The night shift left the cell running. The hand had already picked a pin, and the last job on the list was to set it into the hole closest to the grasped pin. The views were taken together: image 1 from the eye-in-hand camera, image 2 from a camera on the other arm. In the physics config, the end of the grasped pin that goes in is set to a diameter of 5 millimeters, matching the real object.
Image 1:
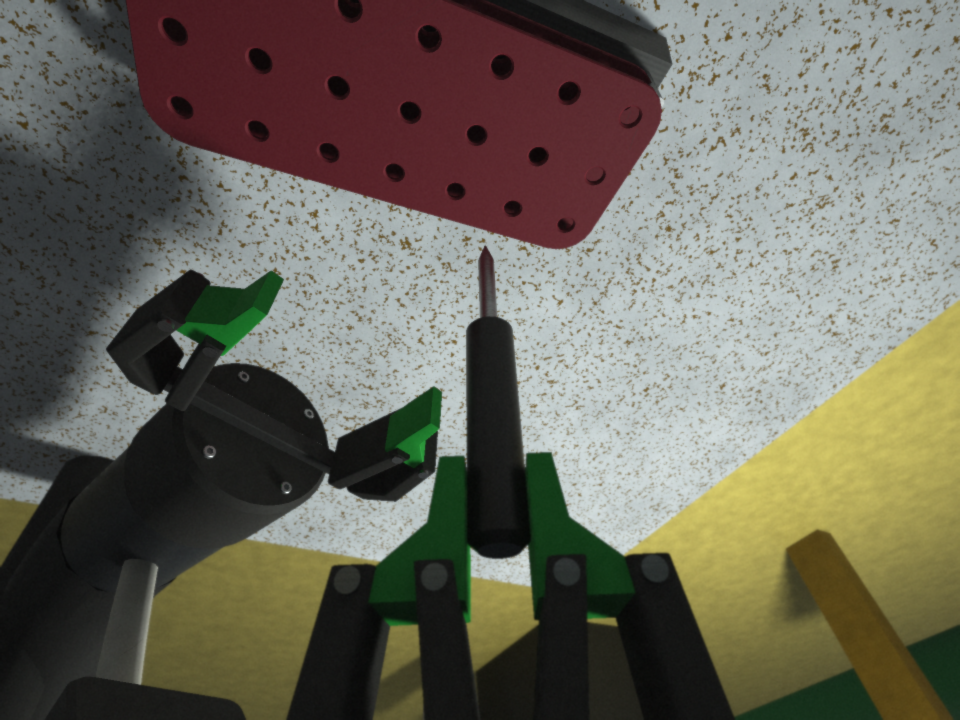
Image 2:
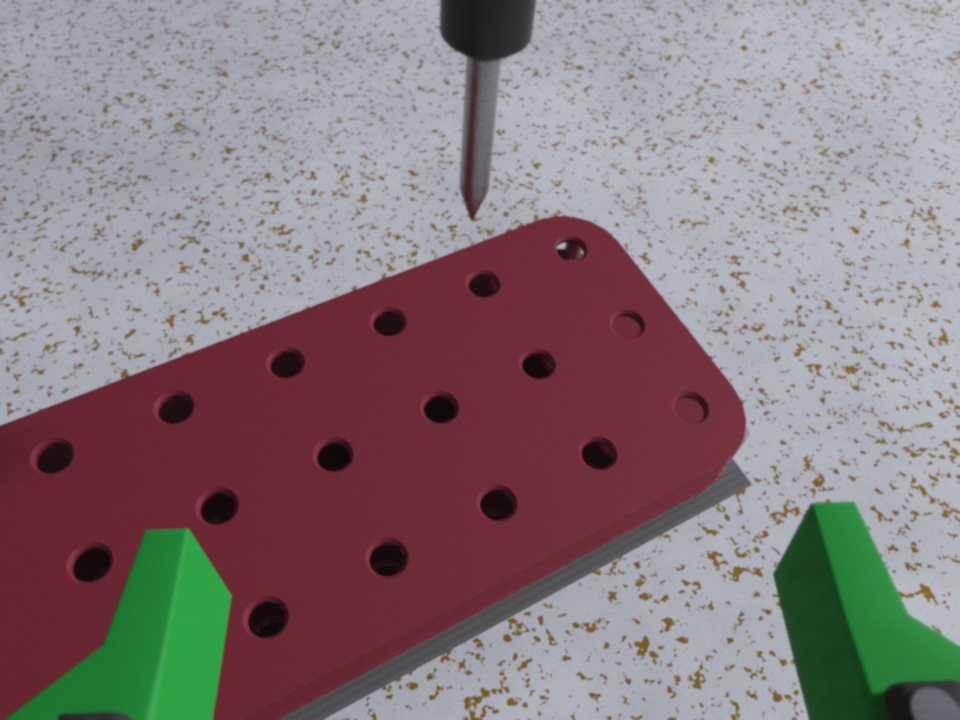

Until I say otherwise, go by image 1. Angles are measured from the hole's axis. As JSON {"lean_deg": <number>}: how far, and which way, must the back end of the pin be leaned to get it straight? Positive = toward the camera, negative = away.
{"lean_deg": -2}
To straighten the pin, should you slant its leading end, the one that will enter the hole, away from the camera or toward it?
toward
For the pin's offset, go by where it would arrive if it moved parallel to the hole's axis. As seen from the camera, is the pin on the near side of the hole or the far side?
far
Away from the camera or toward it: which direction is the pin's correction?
Toward the camera.
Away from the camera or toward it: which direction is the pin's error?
Away from the camera.
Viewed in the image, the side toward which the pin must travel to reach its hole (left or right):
Left
